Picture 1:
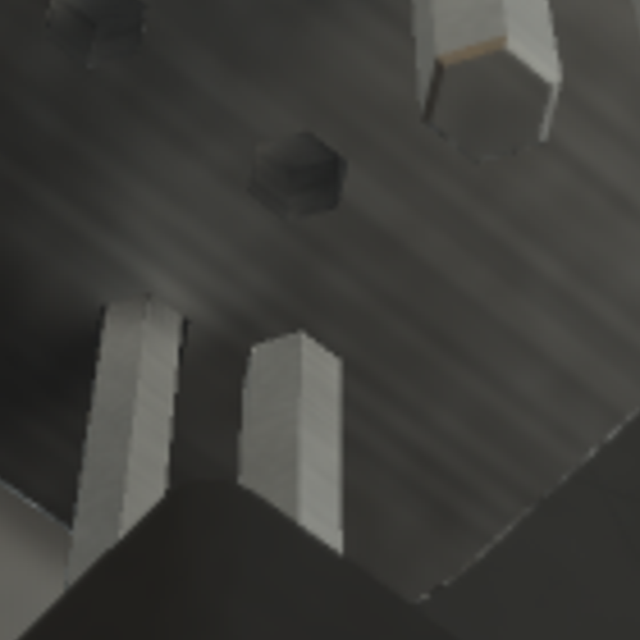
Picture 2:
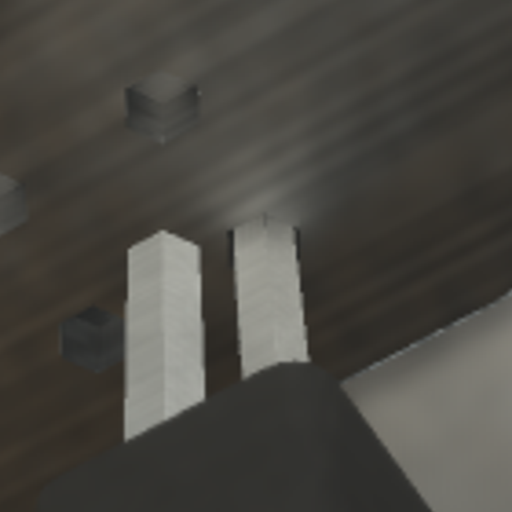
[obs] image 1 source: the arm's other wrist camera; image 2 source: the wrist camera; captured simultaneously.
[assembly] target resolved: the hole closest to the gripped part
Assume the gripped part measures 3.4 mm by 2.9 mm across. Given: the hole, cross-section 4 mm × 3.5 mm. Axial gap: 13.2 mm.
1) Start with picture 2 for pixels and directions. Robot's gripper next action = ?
It's lined up and straight, so push it straight in.
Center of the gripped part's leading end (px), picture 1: (291, 370)
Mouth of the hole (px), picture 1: (297, 177)
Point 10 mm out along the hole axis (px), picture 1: (294, 317)
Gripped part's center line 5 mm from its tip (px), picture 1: (289, 458)
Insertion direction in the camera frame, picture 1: [-0.01, -0.41, 0.91]
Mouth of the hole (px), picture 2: (161, 107)
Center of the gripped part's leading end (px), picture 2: (164, 262)
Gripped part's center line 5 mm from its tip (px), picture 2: (165, 332)
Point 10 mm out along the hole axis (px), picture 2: (163, 220)
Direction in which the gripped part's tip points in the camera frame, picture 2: [-0.01, -0.41, 0.91]
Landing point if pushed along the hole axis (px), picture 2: (162, 108)
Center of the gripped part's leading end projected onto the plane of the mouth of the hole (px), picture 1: (296, 178)
